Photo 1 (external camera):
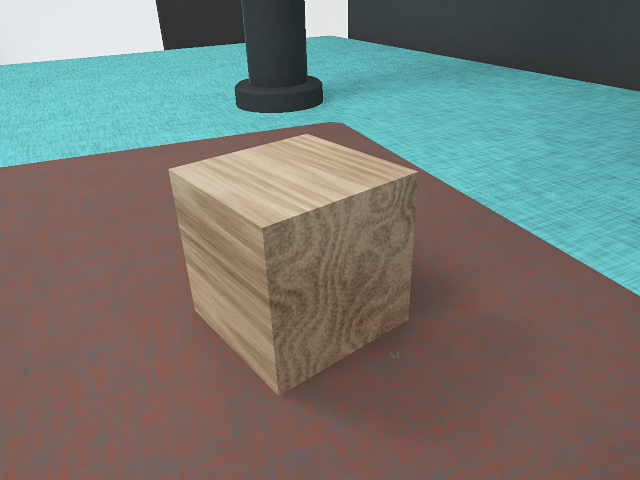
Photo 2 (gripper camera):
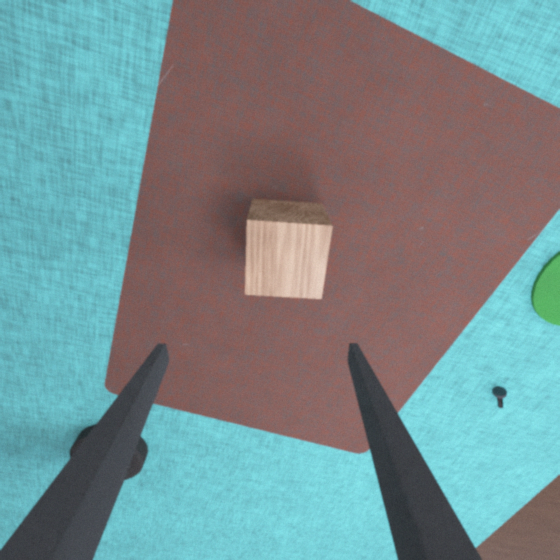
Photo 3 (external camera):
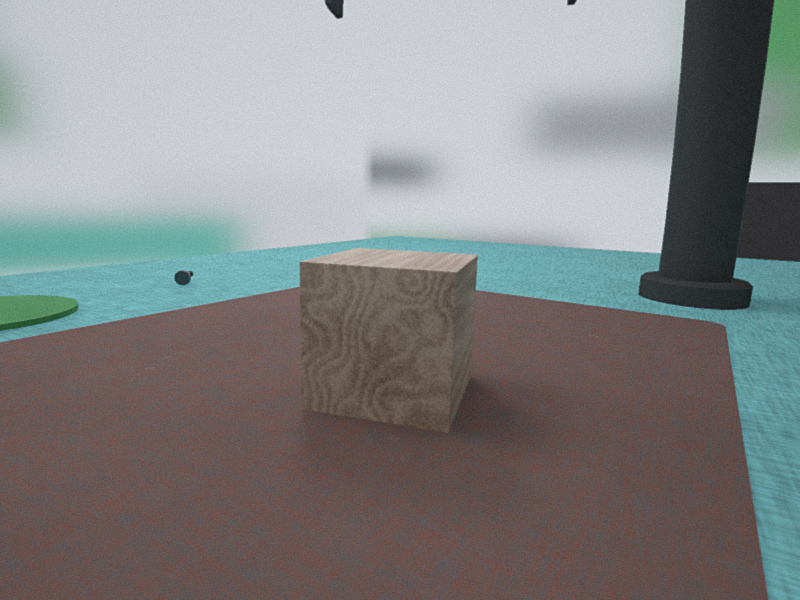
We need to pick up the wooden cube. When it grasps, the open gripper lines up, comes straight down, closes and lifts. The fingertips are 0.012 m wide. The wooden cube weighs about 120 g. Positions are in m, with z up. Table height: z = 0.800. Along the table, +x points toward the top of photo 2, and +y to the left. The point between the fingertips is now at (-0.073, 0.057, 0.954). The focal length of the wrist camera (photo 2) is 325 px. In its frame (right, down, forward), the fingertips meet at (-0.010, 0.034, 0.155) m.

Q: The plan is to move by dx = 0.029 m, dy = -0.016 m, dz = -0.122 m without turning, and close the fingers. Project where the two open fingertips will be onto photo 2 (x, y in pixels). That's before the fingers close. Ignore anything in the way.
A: (229, 216) and (341, 216)

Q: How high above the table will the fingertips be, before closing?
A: 0.032 m

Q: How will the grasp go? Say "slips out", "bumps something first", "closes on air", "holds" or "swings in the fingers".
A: holds

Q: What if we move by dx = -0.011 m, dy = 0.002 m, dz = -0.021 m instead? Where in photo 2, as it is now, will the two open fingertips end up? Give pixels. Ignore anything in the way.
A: (178, 341) and (335, 340)

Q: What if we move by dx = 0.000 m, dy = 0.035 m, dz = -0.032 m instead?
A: (121, 314) and (274, 313)

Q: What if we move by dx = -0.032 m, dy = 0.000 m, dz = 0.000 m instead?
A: (177, 399) and (342, 398)

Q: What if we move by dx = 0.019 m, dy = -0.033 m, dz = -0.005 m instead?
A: (236, 311) and (421, 311)
